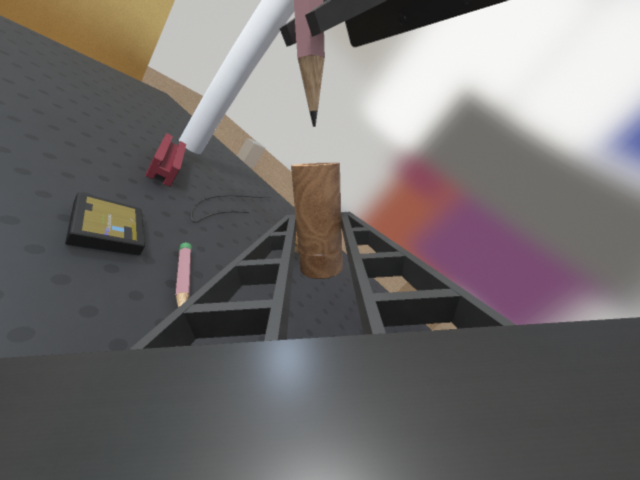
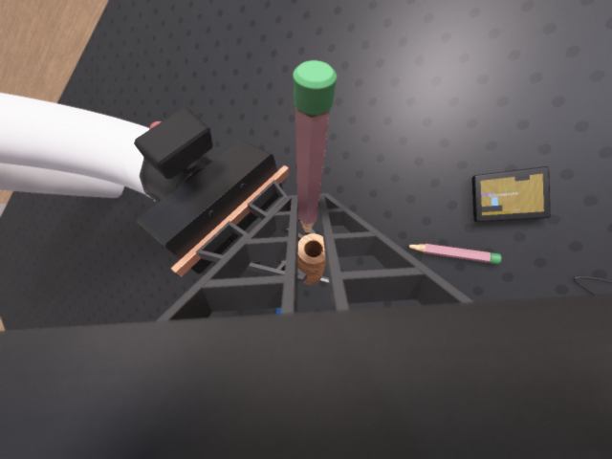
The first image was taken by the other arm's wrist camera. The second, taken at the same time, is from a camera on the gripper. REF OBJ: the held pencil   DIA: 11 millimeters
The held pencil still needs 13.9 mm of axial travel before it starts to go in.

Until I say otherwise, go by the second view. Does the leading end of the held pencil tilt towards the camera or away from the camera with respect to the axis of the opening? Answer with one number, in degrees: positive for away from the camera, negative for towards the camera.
0
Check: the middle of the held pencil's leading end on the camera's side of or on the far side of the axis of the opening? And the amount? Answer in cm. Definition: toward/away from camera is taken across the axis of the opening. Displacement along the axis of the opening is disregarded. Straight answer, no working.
Far side, 0.26 cm
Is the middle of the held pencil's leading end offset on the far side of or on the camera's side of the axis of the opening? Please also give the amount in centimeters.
Far side, 0.26 cm
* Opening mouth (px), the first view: (315, 164)
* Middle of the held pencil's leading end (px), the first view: (314, 126)
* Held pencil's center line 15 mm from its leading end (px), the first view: (312, 81)
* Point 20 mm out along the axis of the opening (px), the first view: (312, 111)
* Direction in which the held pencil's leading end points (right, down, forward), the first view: [0.04, 0.94, 0.35]
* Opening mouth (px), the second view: (313, 248)
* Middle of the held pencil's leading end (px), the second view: (307, 234)
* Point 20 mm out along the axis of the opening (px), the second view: (315, 234)
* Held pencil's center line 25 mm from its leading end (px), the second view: (308, 212)
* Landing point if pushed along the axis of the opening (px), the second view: (306, 243)
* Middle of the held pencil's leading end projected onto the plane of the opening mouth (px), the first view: (316, 164)
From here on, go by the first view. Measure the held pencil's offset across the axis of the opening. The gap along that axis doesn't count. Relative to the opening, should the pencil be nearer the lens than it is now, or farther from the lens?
Farther
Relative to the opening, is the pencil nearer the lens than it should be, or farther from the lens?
Nearer
